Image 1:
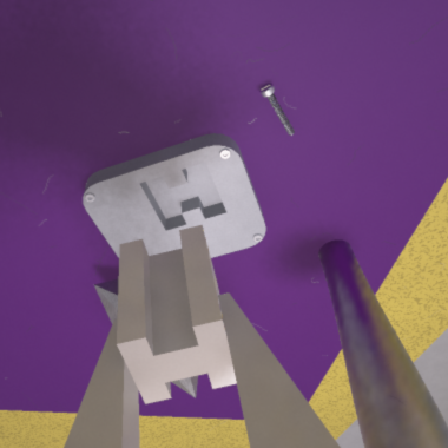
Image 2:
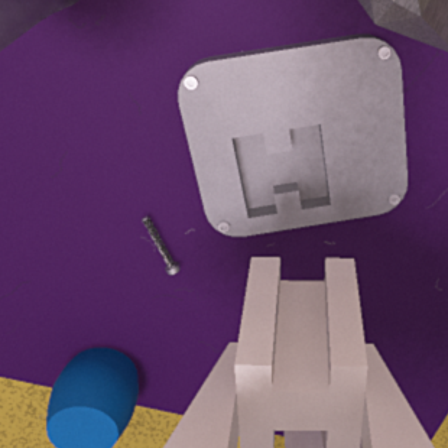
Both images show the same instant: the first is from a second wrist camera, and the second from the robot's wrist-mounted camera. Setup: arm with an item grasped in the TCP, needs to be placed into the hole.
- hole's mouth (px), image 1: (184, 198)
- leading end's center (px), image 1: (170, 265)
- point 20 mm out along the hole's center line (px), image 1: (185, 228)
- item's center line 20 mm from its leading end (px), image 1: (175, 309)
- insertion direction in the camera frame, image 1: [-0.03, -0.63, 0.77]
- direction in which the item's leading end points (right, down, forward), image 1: [-0.10, -0.56, 0.82]
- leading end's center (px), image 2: (302, 298)
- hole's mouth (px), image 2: (283, 172)
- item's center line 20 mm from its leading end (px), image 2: (301, 348)
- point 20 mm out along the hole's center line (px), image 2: (286, 195)
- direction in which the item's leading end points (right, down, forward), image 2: [0.00, -0.51, 0.86]
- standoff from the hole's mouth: 54.6 mm
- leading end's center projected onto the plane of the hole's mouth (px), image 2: (290, 215)
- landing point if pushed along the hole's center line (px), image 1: (170, 170)
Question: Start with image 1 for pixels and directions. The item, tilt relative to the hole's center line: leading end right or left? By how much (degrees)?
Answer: left, 4 degrees
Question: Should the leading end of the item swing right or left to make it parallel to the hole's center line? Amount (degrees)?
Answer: right, 4 degrees
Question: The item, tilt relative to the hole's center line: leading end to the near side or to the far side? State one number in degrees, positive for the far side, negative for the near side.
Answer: 5
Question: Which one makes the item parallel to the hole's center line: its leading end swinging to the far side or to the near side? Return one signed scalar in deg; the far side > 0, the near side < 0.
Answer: -5
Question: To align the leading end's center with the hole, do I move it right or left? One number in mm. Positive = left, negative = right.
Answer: -5.8
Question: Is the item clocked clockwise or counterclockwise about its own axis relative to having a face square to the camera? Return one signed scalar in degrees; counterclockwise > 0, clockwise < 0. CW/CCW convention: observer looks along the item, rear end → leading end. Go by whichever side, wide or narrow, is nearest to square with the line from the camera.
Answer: 9
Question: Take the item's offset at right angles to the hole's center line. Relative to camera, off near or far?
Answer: Near
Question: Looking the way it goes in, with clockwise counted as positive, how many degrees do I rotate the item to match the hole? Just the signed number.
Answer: -8
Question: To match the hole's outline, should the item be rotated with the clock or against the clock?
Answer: against
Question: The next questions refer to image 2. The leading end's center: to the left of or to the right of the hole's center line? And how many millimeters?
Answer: right, 0.3 mm
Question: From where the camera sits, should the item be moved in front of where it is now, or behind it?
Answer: in front
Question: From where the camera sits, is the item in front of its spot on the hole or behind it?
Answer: behind
